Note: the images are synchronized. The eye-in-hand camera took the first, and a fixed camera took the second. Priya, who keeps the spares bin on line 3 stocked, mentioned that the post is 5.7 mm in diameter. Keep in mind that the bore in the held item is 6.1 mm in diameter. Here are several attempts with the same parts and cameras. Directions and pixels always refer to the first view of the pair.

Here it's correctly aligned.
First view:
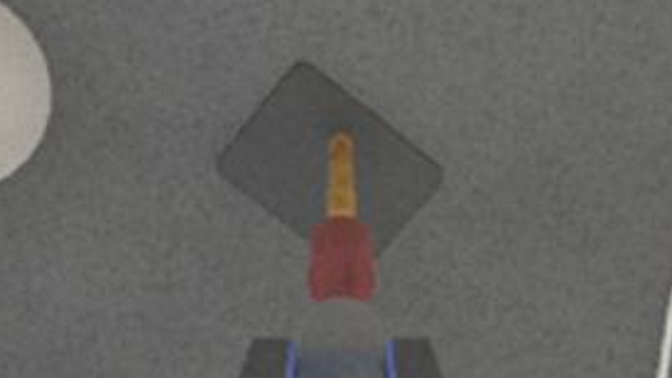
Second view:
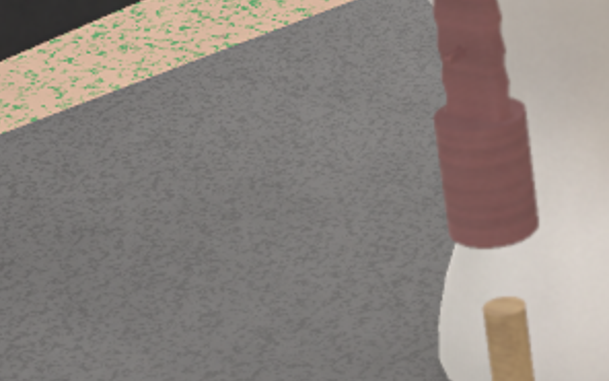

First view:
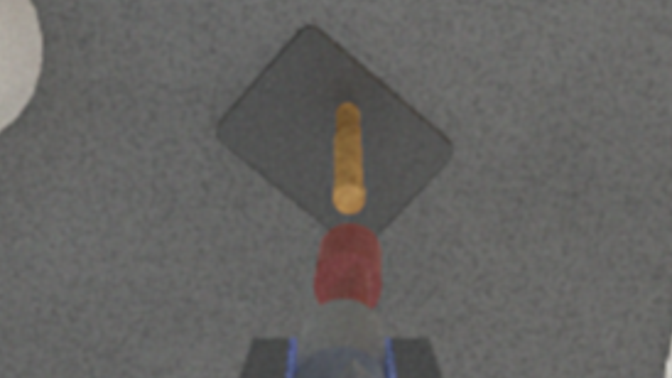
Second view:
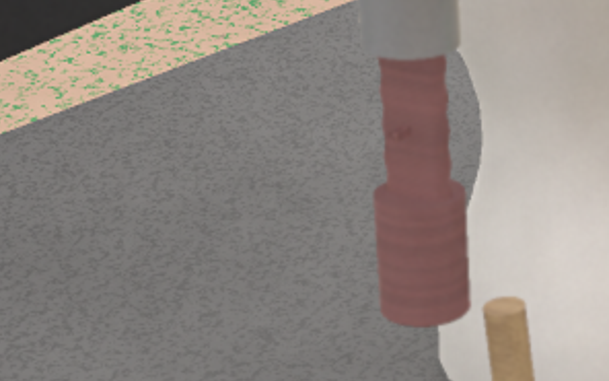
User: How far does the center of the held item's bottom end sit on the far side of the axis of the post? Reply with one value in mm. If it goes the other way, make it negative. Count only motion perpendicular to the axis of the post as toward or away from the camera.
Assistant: 10.2
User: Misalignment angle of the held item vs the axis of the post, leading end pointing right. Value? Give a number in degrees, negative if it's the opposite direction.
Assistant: 2
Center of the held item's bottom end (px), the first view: (349, 252)
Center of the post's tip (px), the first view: (349, 199)

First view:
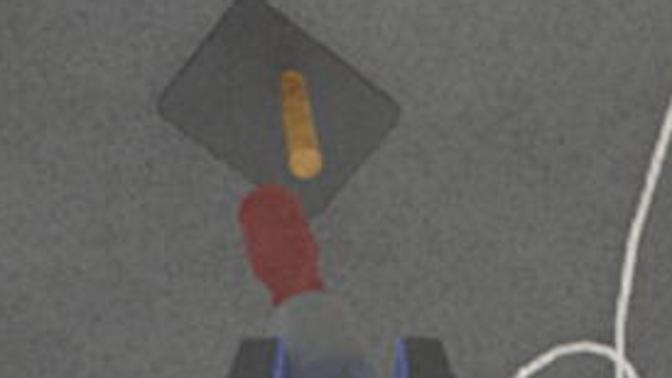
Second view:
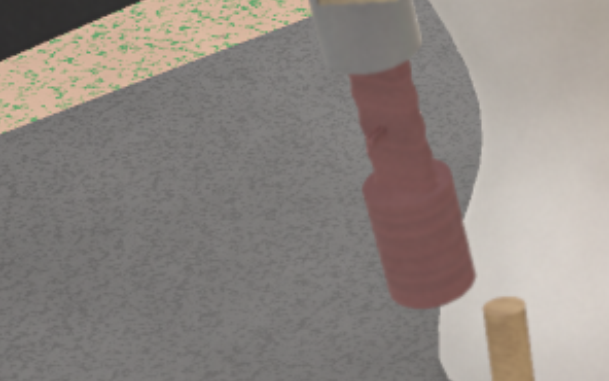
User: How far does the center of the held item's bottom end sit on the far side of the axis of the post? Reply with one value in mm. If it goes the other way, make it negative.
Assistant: 8.4
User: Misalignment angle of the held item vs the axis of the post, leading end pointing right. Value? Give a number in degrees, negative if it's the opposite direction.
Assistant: -8
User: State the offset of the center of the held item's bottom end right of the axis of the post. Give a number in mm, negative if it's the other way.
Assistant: -7.7
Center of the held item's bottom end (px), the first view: (268, 212)
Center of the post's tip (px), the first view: (305, 163)

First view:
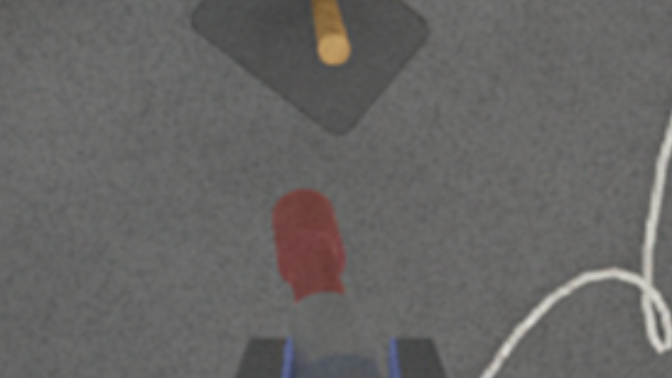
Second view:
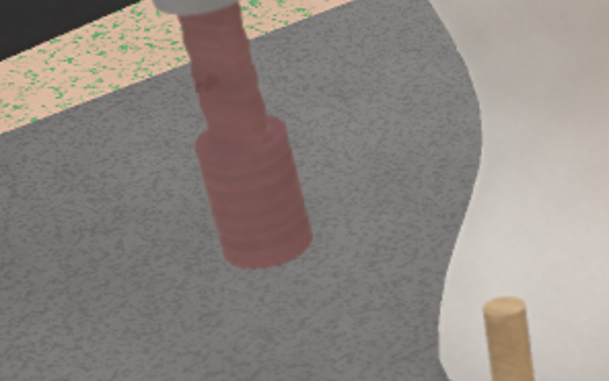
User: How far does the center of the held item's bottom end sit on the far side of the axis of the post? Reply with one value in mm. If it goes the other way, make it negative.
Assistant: 28.8
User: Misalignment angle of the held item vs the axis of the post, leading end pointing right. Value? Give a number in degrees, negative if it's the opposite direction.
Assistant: -4
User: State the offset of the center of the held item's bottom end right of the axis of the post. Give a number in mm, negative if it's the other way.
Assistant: -9.2
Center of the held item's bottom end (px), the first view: (303, 216)
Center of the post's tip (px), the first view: (334, 49)

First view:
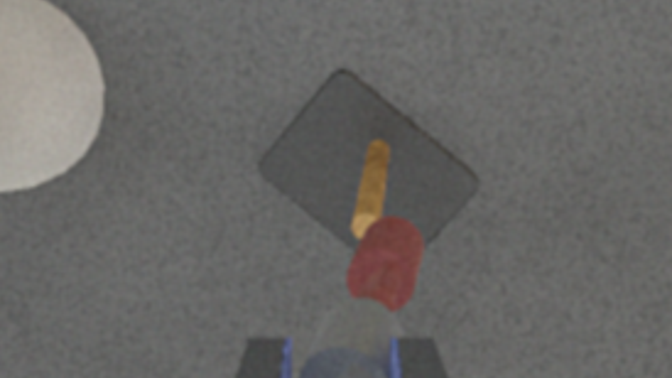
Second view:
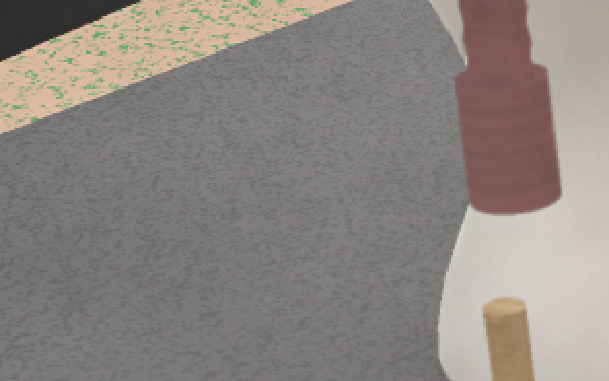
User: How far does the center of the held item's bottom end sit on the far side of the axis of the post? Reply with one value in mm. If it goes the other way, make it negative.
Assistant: -3.9
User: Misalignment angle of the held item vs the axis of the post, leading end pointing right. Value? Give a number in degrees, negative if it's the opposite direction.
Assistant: 5
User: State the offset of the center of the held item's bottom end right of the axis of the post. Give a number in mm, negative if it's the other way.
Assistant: 5.6
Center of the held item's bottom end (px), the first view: (392, 245)
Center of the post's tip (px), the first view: (365, 226)
